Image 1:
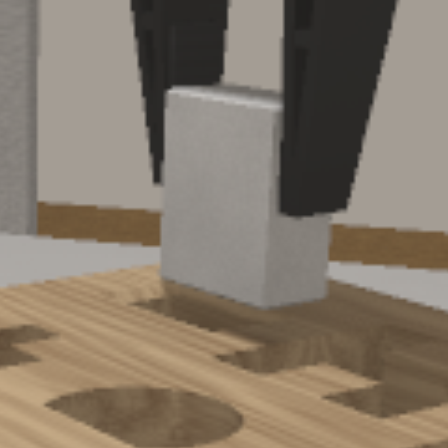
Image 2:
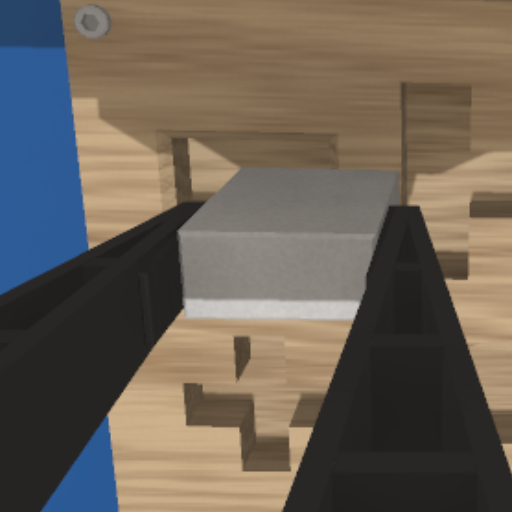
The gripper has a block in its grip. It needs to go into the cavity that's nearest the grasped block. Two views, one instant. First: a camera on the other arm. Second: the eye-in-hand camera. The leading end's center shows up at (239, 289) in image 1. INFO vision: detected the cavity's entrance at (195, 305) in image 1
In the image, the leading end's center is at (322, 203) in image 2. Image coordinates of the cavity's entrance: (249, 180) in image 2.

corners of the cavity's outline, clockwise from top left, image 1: (114, 294), (178, 284), (280, 316), (213, 328)
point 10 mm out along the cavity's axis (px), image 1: (197, 249)
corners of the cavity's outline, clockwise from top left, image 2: (167, 140), (327, 144), (329, 219), (173, 217)
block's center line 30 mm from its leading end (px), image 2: (282, 271)
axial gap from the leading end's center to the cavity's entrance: 6.0 mm
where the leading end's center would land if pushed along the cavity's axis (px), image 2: (328, 193)
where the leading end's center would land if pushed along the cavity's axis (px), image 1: (238, 324)

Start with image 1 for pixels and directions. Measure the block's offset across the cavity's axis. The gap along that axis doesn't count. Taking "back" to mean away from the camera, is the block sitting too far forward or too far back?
too far forward

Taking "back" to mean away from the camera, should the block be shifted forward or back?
back
